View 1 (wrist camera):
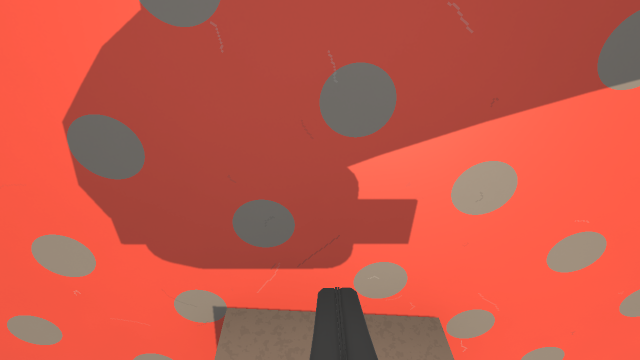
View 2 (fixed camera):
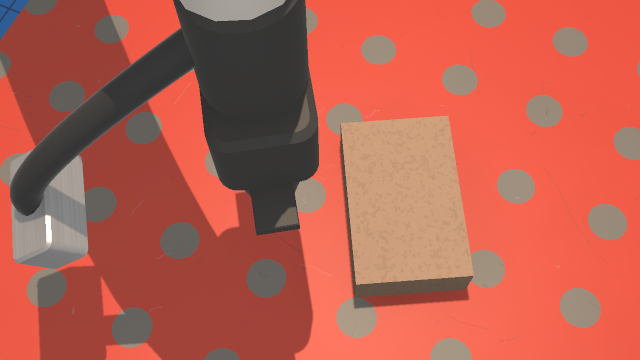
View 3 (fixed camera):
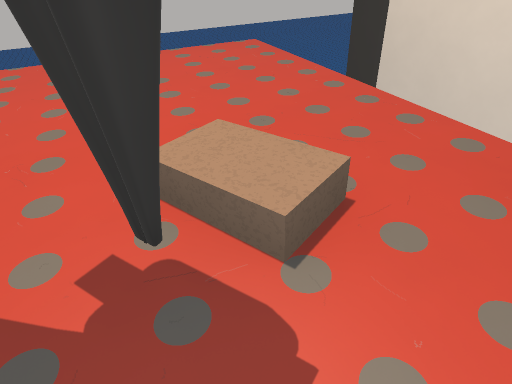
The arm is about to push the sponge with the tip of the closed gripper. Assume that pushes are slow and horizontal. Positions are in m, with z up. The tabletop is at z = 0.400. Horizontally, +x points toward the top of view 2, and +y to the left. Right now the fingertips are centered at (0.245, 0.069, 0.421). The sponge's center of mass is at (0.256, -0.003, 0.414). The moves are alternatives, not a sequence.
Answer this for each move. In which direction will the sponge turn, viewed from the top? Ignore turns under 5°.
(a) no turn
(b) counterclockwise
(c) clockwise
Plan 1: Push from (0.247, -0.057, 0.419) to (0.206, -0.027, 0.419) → c
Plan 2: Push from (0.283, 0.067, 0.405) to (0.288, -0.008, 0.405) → c
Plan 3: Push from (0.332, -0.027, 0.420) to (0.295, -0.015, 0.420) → a
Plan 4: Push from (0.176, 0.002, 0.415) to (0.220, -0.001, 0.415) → a
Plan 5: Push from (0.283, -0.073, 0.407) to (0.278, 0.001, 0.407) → b
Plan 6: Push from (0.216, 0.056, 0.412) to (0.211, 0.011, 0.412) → b
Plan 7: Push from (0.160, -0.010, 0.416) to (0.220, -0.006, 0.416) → a
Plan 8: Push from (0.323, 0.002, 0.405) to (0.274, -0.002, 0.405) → a
